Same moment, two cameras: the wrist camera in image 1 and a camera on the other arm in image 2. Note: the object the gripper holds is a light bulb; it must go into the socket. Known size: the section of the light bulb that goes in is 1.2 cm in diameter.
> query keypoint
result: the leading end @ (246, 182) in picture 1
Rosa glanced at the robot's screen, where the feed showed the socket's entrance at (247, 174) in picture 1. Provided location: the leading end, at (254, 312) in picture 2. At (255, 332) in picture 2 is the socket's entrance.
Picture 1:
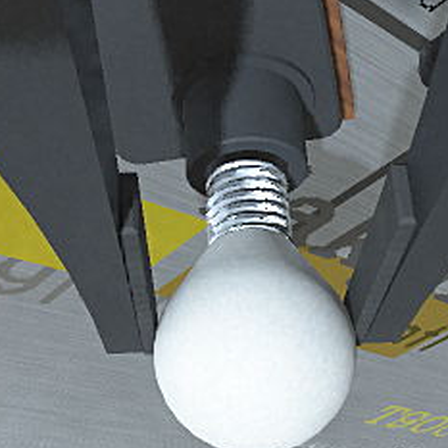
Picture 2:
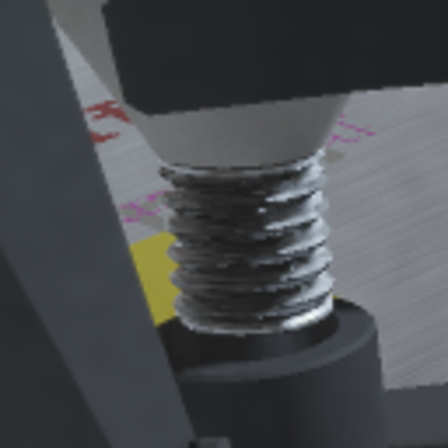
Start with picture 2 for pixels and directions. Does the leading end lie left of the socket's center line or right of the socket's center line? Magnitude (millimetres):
Right, 0.2 mm

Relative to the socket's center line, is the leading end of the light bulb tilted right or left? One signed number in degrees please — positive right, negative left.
-4

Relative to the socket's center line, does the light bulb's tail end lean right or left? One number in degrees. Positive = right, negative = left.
4
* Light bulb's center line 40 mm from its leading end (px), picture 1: (258, 444)
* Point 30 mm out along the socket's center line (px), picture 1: (259, 366)
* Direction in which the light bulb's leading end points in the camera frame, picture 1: [0.00, -0.91, 0.42]
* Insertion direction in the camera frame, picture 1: [-0.01, -0.93, 0.36]
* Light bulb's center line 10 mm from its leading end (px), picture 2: (242, 174)
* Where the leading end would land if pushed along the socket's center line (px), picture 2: (257, 331)
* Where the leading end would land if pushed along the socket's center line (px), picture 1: (245, 173)
